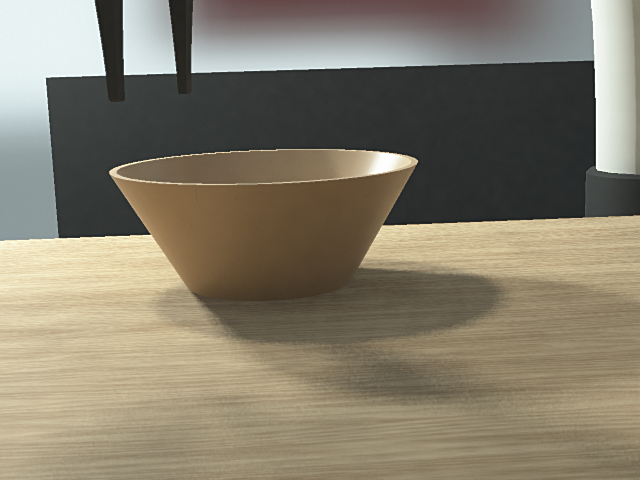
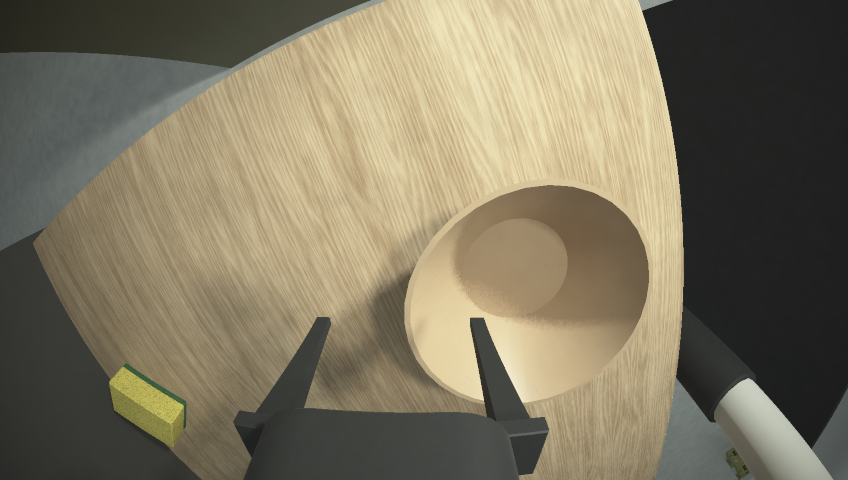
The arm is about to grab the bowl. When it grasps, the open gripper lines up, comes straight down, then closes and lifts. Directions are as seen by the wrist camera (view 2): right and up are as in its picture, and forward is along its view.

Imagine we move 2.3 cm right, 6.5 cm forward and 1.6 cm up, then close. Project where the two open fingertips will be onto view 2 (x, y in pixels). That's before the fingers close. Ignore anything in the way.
(392, 272) and (492, 271)

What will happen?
It swings in the fingers, since they grip too far from its center of mass.

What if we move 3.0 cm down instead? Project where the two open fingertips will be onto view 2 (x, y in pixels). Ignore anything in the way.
(333, 381) and (468, 382)

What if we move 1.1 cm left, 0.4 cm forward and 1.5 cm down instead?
(312, 347) and (444, 350)

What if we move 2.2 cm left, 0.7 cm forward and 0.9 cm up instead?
(290, 296) and (421, 298)

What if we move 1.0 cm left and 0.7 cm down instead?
(311, 333) and (448, 335)
